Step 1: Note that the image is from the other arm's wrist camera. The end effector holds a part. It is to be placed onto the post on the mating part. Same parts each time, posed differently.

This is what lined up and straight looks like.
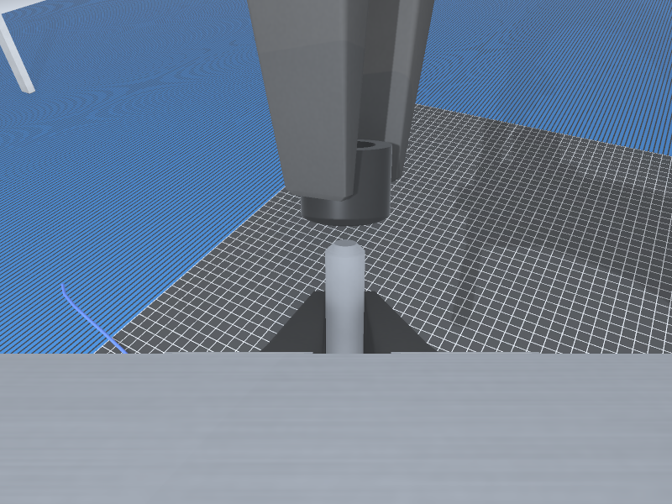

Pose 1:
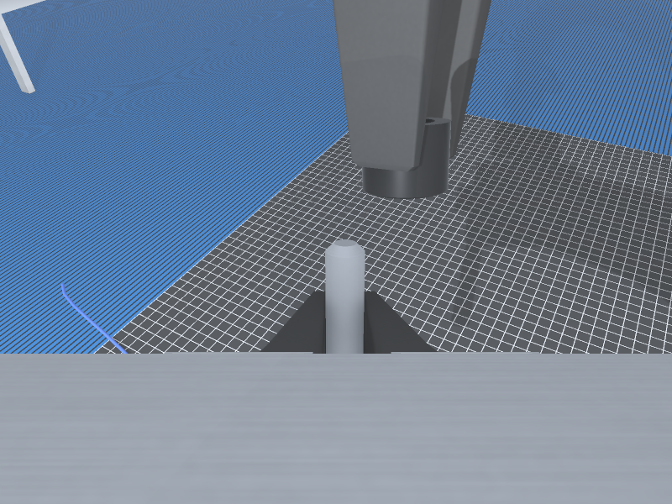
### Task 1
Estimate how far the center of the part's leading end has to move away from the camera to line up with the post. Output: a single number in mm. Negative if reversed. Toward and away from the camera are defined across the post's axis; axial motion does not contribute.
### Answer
-7

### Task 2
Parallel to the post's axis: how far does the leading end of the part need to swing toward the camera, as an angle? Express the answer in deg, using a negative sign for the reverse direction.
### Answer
+1
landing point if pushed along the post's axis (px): (402, 233)

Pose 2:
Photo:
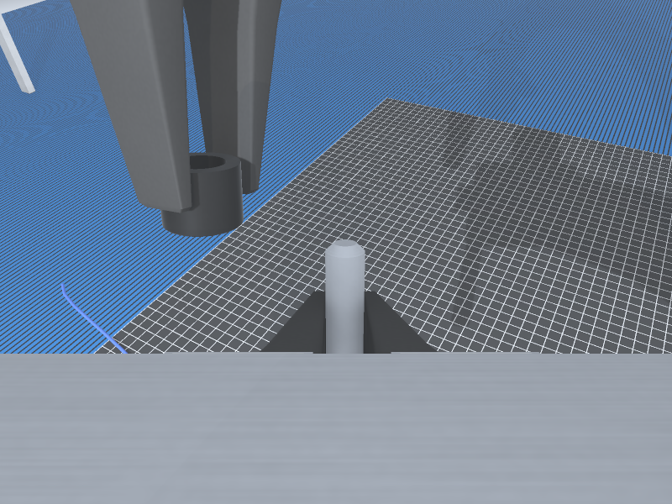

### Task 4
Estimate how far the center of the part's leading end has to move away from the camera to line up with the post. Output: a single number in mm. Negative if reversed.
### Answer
-16

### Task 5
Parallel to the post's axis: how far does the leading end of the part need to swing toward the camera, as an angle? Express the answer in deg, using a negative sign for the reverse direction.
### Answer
+6
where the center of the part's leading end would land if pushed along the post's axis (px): (204, 226)

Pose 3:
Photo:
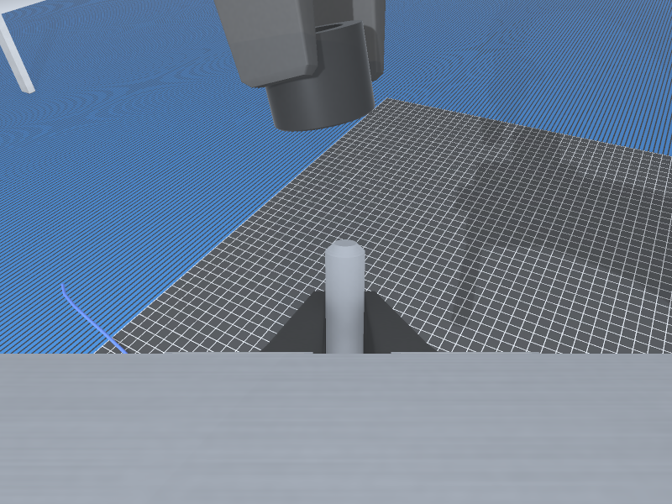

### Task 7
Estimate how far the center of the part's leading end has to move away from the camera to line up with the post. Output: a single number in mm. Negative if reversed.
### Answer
+7

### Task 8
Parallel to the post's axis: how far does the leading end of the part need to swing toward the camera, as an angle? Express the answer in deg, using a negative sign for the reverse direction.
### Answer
+9
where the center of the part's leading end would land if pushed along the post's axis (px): (325, 254)

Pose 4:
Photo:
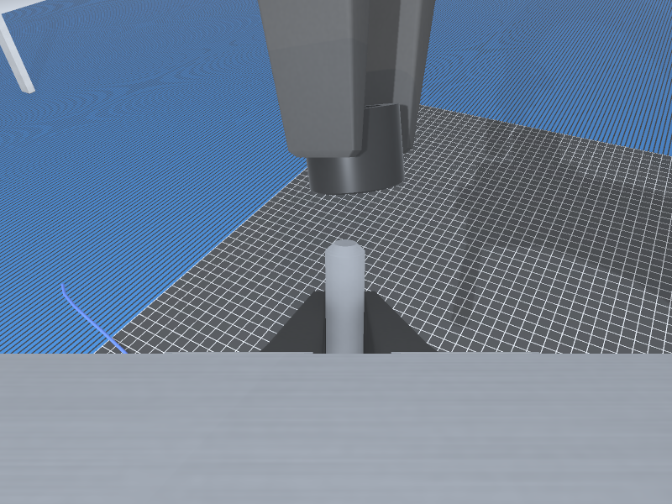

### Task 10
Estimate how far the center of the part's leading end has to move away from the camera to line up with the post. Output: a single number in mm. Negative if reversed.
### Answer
+4

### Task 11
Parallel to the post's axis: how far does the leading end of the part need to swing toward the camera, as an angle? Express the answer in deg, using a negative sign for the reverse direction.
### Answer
-1
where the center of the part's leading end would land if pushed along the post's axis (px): (356, 250)

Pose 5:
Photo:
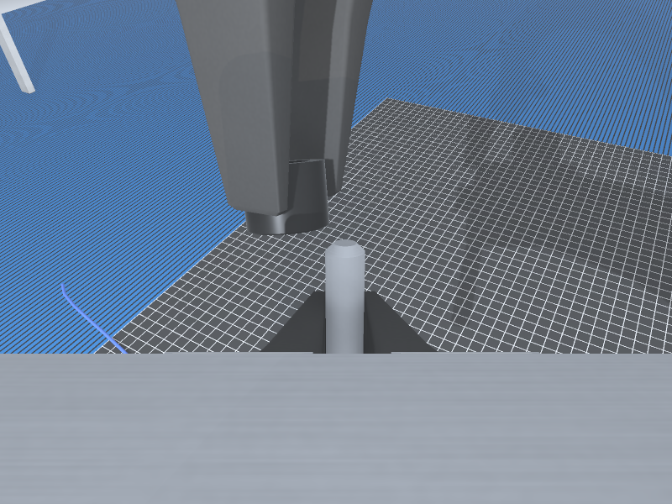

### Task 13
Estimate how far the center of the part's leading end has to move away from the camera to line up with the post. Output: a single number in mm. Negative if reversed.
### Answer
-7

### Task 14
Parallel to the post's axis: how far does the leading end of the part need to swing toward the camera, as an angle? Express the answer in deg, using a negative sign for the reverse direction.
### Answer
-6
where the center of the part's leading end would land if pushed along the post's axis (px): (288, 233)

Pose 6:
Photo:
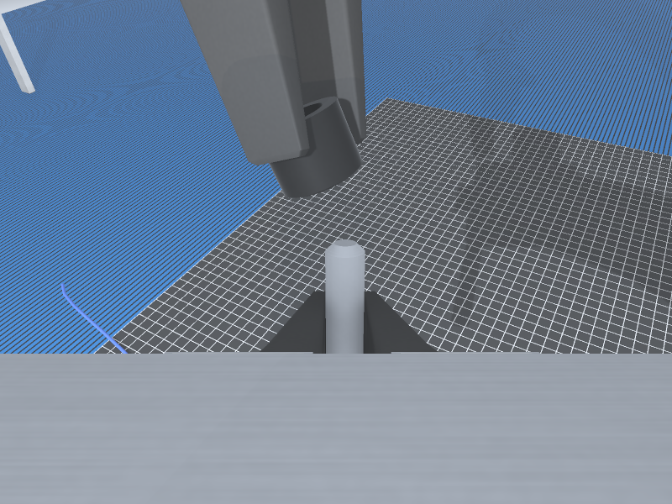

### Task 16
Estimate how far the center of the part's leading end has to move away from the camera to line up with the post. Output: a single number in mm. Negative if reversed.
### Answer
-7

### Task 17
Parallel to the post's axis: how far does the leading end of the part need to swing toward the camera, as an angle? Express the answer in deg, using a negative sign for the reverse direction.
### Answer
+7
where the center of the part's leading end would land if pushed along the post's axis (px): (323, 233)

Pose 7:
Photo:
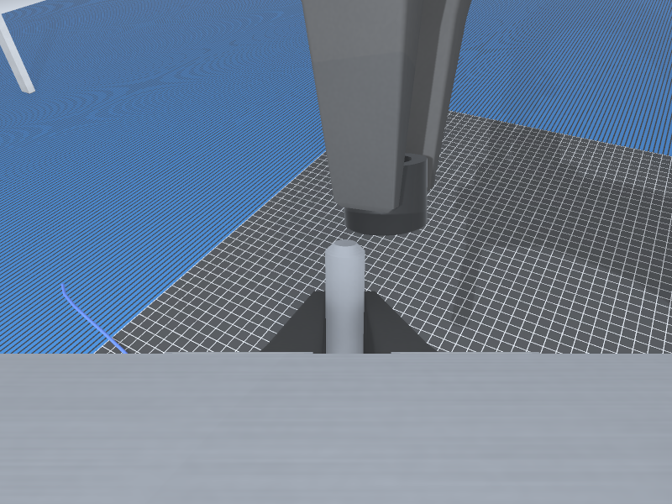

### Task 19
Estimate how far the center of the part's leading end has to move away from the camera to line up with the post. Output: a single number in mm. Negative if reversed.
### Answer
-8

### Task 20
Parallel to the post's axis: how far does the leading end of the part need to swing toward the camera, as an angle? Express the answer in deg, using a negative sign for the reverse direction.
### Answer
+1
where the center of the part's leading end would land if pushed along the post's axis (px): (385, 231)
